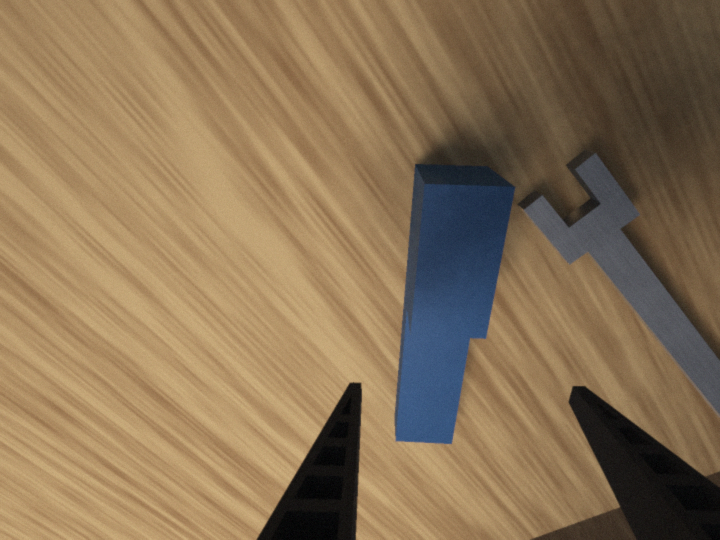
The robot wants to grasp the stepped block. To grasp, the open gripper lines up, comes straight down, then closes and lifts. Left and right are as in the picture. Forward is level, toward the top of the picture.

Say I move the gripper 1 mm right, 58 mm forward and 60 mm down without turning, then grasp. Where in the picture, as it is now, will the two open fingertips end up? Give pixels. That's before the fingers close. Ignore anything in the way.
[369, 171] and [539, 169]

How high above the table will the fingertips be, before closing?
17 mm

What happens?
It's held firmly, and lifts cleanly.

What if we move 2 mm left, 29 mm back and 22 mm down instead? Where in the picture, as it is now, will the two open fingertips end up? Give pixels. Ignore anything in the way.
[359, 407] and [525, 410]

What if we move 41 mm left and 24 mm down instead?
[257, 342] and [430, 344]

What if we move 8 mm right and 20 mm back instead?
[384, 435] and [581, 439]

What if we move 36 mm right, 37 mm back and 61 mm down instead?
[437, 364] and [572, 366]

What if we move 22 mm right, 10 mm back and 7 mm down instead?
[426, 399] and [621, 402]

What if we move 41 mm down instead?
[365, 321] and [526, 323]

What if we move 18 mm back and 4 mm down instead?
[362, 422] and [553, 426]

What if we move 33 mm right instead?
[464, 393] and [677, 397]
